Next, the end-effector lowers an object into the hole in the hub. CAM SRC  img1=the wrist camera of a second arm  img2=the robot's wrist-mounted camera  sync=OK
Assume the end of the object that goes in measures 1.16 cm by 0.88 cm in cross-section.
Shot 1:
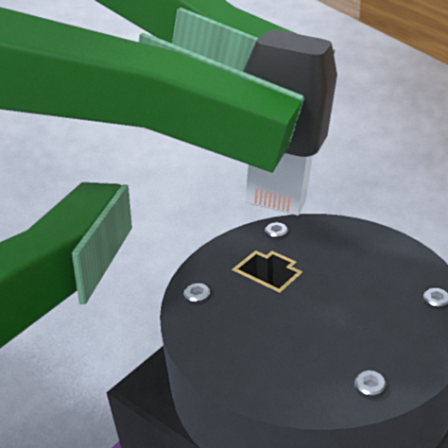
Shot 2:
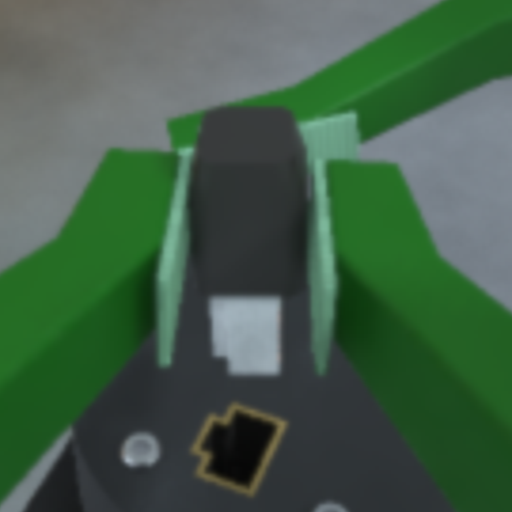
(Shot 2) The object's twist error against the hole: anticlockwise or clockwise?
The twist error is anticlockwise.
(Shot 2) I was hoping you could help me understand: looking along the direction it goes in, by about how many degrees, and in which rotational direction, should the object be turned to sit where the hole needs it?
20.1° clockwise
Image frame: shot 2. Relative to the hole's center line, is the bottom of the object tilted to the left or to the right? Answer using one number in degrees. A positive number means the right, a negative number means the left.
4.3
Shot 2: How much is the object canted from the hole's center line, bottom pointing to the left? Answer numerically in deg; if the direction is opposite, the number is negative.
-4.3
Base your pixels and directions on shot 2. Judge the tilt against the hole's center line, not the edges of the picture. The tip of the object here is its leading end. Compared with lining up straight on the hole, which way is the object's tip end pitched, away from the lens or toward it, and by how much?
Toward the lens, 5.8°
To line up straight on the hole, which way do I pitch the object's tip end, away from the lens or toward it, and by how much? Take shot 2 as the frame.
Away from the lens, 5.8°
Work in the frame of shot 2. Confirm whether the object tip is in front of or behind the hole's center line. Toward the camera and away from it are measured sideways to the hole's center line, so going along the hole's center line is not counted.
Behind
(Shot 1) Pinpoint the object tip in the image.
[275, 202]
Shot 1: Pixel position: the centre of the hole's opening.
[267, 270]
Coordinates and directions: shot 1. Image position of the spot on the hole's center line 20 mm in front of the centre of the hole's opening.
[264, 198]
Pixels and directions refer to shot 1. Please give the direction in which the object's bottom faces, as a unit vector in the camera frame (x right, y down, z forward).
[-0.12, 0.84, 0.54]
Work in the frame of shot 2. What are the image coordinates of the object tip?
[255, 344]
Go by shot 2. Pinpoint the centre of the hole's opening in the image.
[242, 448]
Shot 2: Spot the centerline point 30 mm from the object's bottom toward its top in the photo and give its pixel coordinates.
[248, 162]
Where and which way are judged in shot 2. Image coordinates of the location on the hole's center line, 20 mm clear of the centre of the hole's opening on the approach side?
[246, 361]
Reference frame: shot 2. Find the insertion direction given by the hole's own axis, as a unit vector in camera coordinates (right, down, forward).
[-0.03, 0.73, 0.68]
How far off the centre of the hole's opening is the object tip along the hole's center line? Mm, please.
20.1 mm
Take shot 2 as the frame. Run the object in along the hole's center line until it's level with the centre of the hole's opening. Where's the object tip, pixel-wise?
[250, 432]
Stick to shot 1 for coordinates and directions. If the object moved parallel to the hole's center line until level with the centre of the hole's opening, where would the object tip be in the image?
[277, 275]
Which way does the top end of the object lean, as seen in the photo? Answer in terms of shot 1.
Right
